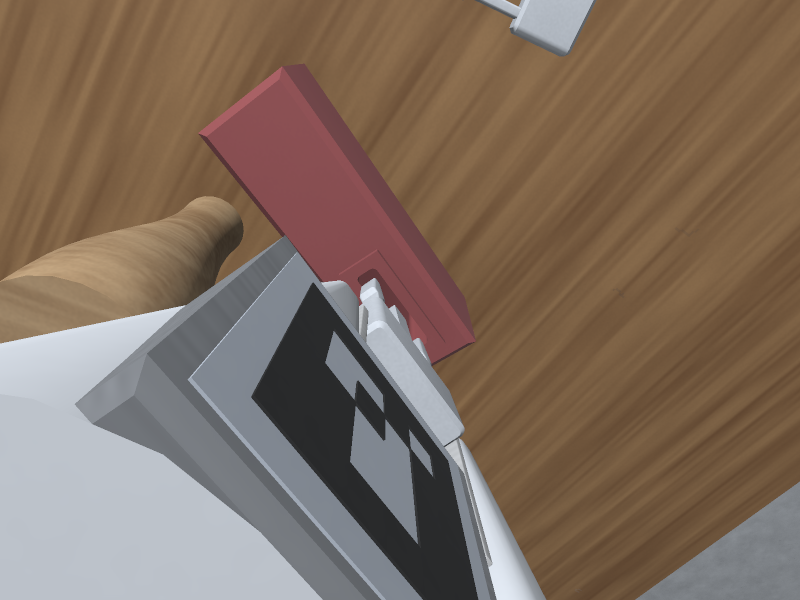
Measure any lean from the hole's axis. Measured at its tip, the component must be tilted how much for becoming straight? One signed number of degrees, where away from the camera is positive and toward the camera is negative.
-9.0°

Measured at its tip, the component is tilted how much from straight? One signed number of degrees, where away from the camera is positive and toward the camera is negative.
+9.0°

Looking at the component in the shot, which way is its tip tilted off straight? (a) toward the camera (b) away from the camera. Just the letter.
b

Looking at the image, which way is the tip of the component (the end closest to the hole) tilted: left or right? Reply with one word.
left

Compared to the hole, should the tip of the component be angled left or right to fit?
Right.

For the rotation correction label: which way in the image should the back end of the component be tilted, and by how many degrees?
Left, 5.1°
